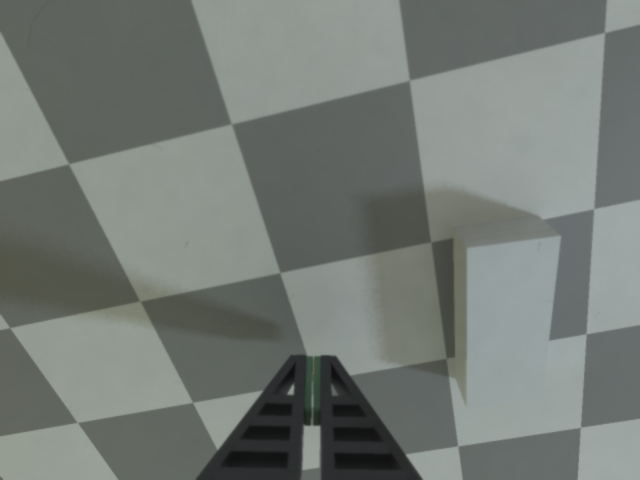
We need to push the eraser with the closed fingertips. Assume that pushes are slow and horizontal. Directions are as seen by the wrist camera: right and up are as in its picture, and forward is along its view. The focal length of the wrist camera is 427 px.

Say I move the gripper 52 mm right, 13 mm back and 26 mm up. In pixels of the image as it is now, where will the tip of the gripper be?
[514, 277]

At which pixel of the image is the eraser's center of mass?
[500, 318]

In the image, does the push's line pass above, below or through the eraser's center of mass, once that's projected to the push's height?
Above it

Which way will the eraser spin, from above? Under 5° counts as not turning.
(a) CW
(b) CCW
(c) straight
a

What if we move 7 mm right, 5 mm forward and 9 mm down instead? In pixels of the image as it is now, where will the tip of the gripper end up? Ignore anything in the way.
[337, 387]

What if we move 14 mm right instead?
[362, 363]
